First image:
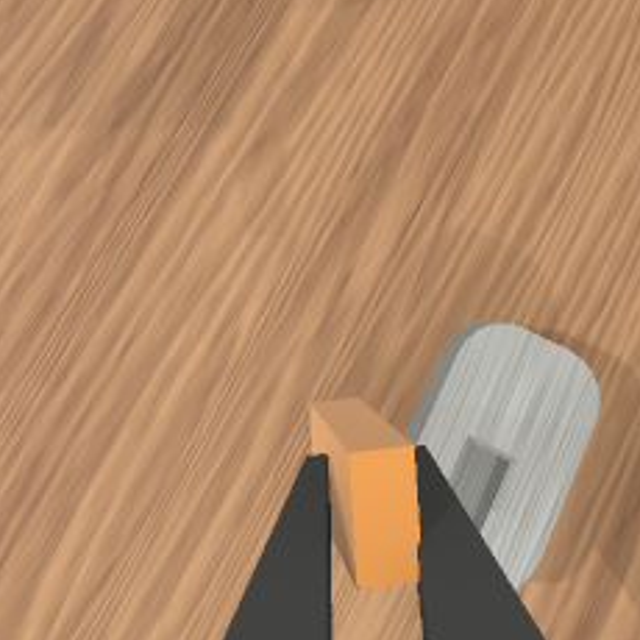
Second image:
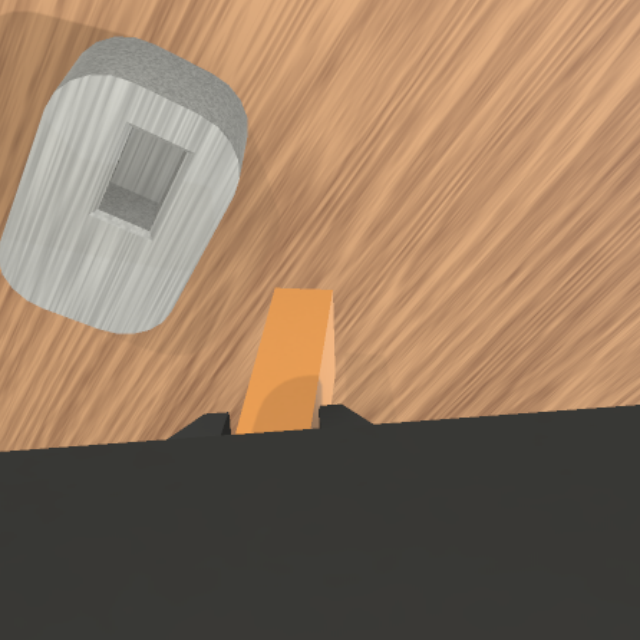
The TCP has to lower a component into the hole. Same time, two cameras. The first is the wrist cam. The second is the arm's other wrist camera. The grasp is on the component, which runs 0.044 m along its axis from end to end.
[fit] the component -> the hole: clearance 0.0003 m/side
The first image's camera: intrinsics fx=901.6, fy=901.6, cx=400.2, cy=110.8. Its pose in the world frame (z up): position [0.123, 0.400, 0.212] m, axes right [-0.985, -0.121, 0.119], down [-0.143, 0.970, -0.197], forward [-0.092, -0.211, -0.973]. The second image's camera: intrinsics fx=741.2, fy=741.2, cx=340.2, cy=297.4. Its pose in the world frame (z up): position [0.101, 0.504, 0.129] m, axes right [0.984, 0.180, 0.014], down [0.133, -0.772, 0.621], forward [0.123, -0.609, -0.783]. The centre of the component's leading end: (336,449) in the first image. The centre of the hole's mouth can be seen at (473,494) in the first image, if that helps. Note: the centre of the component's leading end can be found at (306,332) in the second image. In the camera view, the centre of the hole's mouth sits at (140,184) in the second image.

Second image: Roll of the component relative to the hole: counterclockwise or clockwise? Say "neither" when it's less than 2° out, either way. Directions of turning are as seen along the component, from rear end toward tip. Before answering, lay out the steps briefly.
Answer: Across its tip, its midline runs from (278,331) to (334,334)
Matched to the hole, that would run from (281,320) to (330,344)
So it's rolled about 30° counterclockwise
=> Counterclockwise

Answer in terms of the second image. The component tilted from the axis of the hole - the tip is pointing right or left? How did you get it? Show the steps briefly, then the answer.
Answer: Tip at (306,332)
20 mm back along its center line: (288,422)
If it were straight, that would be at (303,427)
The difference has a component of 15.0 px left
At about 7.13 px/mm, that's 15.0 / 7.13 = 2.1 mm
Its rear end leans asin(2.1 / 20) = 6° that way, so its tip points right
=> Right

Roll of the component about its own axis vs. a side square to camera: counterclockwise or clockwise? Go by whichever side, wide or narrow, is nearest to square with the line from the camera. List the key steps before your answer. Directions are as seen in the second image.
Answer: Across its tip, its midline runs from (278,331) to (334,334)
Square to the camera, that would run from (278,327) to (333,338)
So it's rolled about 11° counterclockwise
=> Counterclockwise

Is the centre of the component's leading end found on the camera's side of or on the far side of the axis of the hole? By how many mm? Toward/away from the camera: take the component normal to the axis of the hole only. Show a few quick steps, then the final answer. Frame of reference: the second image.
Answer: The second image: tip at (306,332), hole at (140,184)
The first image: tip at (336,449), hole at (473,494)
Let g be the gap along the axis, d the offset away from the second image's camera, and s the offset to the right in the second image
s ≈ 31.3 mm
In the second image it looks 11.9 mm out along the axis: 0.54 g + 0.82 d - 0.18 s = 11.9
In the first image it looks -22.2 mm out along the axis: 0.28 g - 0.55 d - 0.79 s = -22.2
Solving: g = 22.2 mm, d = 6.7 mm
=> Far side, 6.7 mm

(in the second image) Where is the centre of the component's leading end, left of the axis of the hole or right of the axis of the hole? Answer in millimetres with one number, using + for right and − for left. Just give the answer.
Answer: 31.3

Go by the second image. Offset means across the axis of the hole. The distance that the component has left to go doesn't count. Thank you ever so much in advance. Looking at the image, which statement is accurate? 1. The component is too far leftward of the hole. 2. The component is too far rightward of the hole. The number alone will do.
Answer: 2
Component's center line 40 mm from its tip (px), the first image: (380,508)
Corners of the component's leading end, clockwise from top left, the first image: (309,402), (358,397), (364,496), (314,503)
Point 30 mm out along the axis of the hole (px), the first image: (507,531)
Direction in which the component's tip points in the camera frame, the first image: [-0.22, 0.16, 0.96]
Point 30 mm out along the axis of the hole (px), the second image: (97,292)
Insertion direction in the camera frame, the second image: [-0.01, -0.62, 0.78]
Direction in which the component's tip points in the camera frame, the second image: [0.08, -0.59, 0.81]
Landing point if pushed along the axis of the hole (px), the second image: (309,253)
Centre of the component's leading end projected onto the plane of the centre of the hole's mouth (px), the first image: (331,431)
